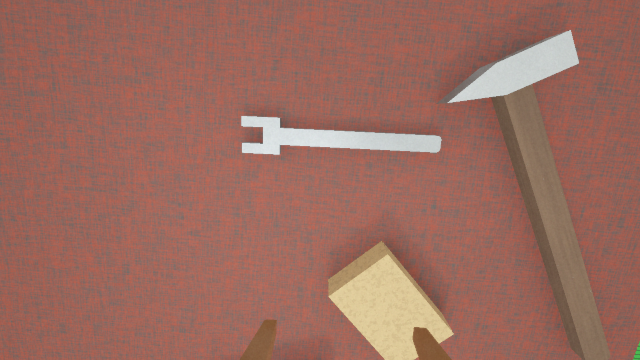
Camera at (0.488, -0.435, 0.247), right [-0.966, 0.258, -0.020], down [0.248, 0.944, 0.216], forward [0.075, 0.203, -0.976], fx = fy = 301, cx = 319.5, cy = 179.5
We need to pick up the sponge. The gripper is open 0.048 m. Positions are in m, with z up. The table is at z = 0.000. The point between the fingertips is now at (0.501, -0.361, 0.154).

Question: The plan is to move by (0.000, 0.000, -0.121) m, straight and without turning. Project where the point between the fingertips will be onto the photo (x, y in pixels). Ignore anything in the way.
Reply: (335, 215)

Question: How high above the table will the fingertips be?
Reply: 0.033 m

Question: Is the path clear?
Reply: Yes.

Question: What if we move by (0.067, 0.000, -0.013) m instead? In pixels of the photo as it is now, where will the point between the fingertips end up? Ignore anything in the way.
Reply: (185, 341)

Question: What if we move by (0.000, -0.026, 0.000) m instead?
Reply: (325, 263)

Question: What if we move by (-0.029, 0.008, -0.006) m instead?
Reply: (425, 319)

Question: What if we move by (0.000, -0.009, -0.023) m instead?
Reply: (336, 273)

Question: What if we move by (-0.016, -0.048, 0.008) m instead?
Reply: (360, 194)

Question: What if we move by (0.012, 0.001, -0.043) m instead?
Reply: (315, 274)

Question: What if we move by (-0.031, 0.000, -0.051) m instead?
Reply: (398, 245)
